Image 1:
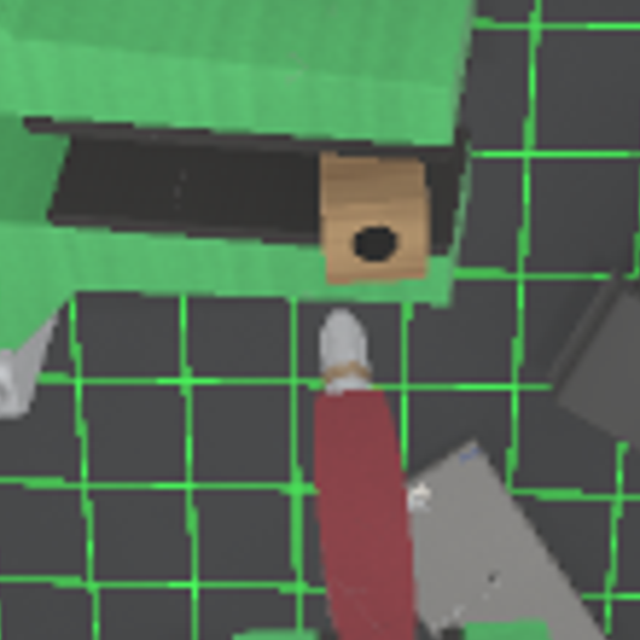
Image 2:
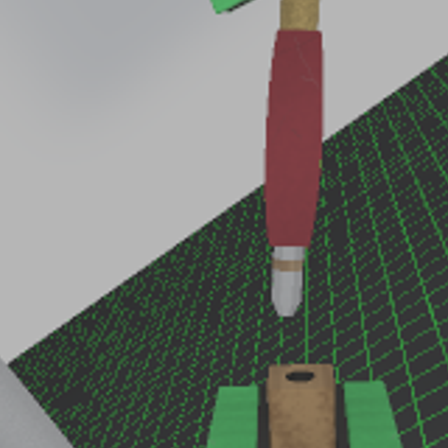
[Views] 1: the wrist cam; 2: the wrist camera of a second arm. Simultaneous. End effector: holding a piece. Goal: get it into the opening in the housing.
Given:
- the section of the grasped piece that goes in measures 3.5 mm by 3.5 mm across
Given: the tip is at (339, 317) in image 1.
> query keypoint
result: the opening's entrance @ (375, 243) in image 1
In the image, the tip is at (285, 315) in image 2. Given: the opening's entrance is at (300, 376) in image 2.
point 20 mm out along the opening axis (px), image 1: (388, 436)
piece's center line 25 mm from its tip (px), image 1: (371, 595)
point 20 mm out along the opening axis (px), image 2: (295, 219)
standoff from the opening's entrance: 9.3 mm
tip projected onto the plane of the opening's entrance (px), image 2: (288, 386)
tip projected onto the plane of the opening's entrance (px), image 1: (335, 231)

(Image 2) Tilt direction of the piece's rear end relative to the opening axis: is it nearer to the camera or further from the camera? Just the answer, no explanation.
further

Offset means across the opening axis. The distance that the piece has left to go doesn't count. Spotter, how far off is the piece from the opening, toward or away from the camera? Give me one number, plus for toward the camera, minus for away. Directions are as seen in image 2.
+3.2 mm

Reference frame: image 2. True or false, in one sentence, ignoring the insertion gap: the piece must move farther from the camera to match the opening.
True, it must move farther from the camera.

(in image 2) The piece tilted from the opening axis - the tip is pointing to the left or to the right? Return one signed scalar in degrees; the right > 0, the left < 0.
-4.7

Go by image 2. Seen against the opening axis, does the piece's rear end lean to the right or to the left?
right

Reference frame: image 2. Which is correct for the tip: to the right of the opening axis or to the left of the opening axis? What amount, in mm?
left, 1.6 mm

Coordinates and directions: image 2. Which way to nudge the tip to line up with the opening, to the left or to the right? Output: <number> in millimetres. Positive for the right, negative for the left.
1.6
